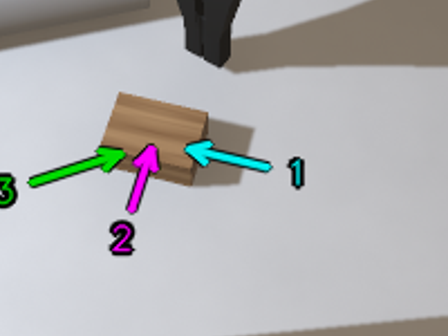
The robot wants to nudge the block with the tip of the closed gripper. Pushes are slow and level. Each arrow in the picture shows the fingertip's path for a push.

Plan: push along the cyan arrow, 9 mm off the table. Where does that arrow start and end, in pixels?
From [267, 167] to [189, 149]

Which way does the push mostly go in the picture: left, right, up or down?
left

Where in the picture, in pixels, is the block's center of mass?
[155, 139]

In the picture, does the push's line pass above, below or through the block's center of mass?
Through it

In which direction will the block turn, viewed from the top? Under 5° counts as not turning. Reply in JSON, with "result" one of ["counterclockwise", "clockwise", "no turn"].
{"result": "no turn"}
